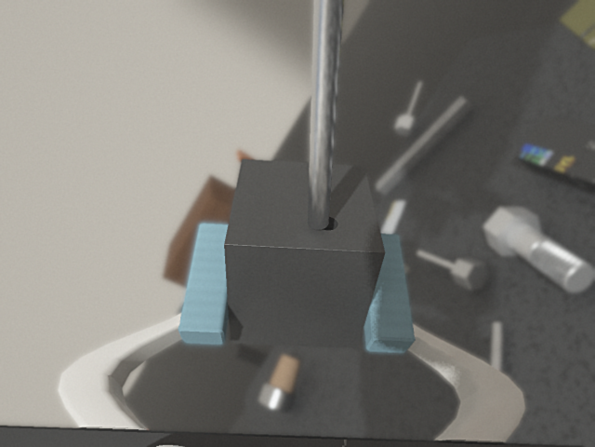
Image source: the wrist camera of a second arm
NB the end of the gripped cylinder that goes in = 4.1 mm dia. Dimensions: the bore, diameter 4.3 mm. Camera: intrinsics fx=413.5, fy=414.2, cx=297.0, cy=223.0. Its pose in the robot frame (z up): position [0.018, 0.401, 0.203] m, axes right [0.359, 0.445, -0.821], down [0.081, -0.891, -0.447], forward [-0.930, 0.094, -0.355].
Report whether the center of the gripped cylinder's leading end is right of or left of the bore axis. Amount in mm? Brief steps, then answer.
Tip at [317, 222], bore at [327, 223]
Gap along the axis ≈ 0.8 mm
Pushed straight in, it lands at [317, 225]
Its miss has a component of 9.1 px left
Scale that way ≈ 5.14 px/mm
Offset = 9.1 / 5.14 = 1.8 mm
Final answer: 1.8 mm left
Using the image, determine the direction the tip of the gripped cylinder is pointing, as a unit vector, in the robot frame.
[-0.56, -0.61, -0.57]
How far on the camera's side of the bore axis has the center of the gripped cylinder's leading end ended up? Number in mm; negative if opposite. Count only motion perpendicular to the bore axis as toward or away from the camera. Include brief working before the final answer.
Tip at [317, 222], bore at [327, 223]
Gap along the axis ≈ 0.8 mm
Pushed straight in, it lands at [317, 225]
Its miss has a component of 3.6 px towards the camera
Scale that way ≈ 3.29 px/mm
Offset = 3.6 / 3.29 = 1.1 mm
Final answer: 1.1
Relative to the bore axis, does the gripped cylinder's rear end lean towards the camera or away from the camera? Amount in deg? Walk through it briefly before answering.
If it were straight, the gripped cylinder would be seen about 50° from end-on
It's seen about 49° from end-on
Its rear end leans 50 - 49 = 1° towards the camera, so its tip points away from the camera
Final answer: 1° towards
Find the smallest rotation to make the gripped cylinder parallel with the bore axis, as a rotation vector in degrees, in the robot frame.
[-3, 2, 1]
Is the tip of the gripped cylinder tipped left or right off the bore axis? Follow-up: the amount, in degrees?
4° right
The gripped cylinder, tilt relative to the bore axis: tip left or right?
Right
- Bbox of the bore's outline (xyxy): [316, 216, 337, 230]
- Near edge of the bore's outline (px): [326, 230]
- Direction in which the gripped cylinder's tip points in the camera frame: [0.00, 0.75, 0.66]
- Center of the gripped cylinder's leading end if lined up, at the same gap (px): [327, 220]
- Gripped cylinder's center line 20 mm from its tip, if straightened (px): [330, 127]
